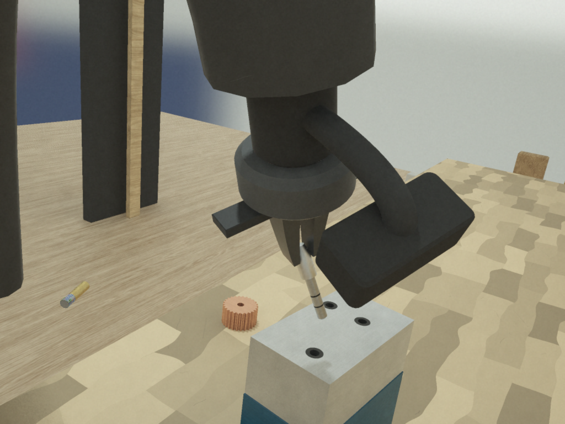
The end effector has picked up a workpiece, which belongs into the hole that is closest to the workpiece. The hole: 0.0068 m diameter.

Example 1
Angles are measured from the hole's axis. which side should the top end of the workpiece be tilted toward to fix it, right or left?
right
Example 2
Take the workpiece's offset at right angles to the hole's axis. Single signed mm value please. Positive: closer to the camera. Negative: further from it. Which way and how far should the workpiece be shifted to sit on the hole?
-2.4
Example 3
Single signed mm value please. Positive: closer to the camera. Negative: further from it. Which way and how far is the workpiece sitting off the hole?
2.4
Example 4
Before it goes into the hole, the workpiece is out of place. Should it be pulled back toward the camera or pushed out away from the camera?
Pushed out
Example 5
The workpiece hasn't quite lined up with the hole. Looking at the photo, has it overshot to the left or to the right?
It has overshot to the right.
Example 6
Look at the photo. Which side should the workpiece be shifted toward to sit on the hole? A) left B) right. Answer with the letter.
A
